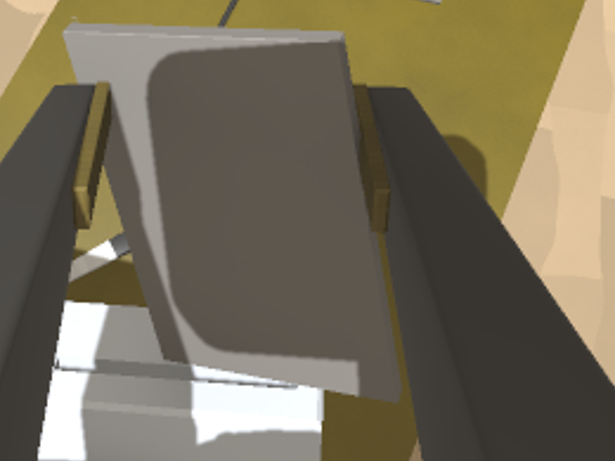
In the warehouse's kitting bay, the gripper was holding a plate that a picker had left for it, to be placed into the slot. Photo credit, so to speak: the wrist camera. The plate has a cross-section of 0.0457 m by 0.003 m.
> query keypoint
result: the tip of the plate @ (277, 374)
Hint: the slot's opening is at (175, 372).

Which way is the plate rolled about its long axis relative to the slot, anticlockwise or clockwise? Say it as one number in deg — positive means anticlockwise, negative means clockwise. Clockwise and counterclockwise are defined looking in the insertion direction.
-16
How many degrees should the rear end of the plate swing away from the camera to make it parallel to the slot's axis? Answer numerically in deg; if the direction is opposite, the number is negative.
-1
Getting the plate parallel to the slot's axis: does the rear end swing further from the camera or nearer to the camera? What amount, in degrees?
1° nearer
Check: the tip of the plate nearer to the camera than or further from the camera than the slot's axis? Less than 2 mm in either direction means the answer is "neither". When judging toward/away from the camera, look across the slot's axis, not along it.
nearer
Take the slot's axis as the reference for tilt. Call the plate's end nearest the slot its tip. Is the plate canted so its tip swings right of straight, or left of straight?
Right
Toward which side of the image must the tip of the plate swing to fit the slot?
Left
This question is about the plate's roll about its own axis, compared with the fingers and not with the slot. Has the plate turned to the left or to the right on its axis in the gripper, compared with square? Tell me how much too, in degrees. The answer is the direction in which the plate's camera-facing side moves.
22° left
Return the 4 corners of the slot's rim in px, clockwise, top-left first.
(57, 355), (298, 374), (297, 389), (53, 369)
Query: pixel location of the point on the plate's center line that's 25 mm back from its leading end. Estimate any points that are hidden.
(253, 273)
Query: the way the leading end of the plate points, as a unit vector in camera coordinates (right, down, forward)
[0.20, 0.86, 0.47]
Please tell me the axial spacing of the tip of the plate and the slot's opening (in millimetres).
4
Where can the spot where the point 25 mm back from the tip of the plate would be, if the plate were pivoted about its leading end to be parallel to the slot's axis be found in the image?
(281, 273)
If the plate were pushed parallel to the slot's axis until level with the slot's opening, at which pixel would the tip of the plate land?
(277, 391)
